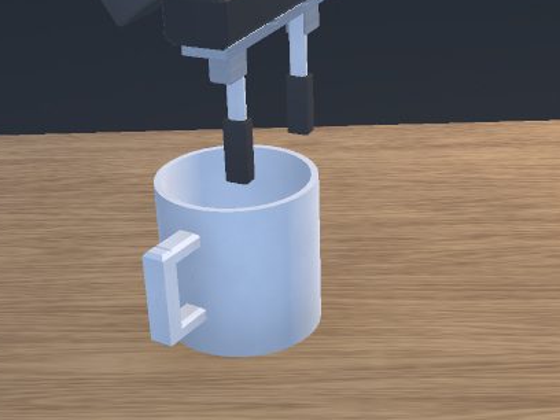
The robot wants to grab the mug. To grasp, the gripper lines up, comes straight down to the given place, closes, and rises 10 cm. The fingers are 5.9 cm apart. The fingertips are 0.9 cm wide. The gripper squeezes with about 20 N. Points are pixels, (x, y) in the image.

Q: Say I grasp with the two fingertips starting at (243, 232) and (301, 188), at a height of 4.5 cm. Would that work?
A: Yes.
